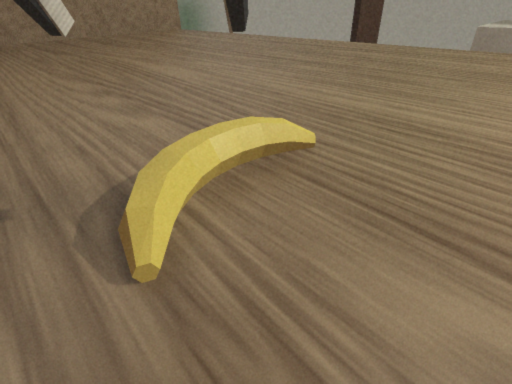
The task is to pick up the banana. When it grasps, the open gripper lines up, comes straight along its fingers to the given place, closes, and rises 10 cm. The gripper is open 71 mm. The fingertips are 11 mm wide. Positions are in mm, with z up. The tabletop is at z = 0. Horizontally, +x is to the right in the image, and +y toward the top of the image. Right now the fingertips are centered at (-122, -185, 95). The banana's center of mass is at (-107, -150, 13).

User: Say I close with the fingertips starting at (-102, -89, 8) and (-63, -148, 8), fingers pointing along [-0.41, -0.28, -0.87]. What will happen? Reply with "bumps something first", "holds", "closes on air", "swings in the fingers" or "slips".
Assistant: holds
